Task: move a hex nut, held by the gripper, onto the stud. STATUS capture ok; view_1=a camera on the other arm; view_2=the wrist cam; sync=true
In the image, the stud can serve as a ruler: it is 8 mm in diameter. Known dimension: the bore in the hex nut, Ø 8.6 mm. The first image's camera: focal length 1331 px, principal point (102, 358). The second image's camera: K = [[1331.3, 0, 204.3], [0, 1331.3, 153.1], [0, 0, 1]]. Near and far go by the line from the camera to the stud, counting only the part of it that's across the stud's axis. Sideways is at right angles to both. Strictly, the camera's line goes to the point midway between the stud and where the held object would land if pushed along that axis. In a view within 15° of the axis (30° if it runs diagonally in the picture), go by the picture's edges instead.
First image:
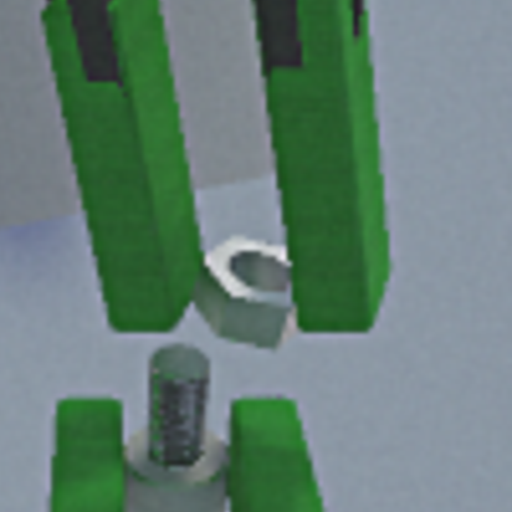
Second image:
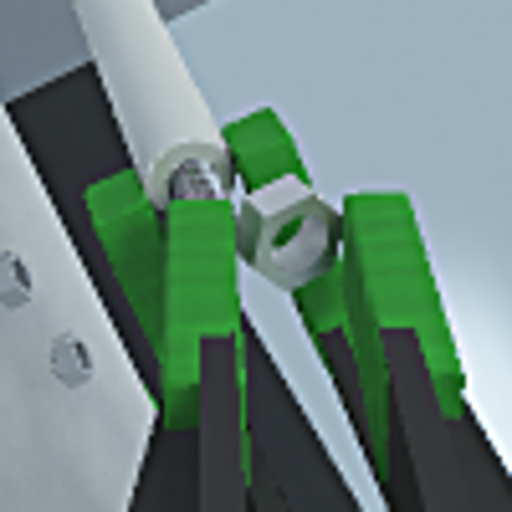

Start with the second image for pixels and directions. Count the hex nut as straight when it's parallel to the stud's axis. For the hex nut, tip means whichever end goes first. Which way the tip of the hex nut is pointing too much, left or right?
It points too much to the left.
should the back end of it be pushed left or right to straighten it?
left
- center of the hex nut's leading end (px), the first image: (246, 315)
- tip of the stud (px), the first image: (179, 360)
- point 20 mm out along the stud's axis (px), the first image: (184, 224)
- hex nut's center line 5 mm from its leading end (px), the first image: (257, 283)
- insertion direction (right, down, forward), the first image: [0.00, 0.80, 0.60]
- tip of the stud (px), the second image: (214, 231)
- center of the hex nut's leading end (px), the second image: (276, 221)
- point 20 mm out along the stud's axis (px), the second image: (250, 311)
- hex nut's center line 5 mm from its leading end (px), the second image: (293, 237)
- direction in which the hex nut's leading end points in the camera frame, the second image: [-0.41, -0.40, 0.82]
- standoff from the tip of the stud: 6.0 mm
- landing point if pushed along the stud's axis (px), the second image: (265, 199)
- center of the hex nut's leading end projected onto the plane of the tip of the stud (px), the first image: (243, 353)
